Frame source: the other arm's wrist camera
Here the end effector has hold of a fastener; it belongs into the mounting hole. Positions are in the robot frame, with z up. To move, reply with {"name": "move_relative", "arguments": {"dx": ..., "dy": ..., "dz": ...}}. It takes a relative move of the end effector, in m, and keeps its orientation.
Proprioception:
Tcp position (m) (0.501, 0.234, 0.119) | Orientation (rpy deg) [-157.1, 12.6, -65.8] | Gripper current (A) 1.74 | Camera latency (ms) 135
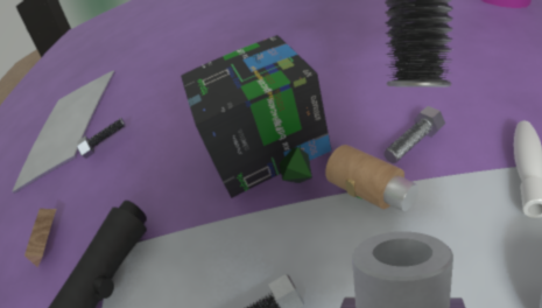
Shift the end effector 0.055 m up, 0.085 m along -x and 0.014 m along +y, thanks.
{"name": "move_relative", "arguments": {"dx": -0.085, "dy": 0.014, "dz": 0.055}}
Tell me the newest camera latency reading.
135 ms
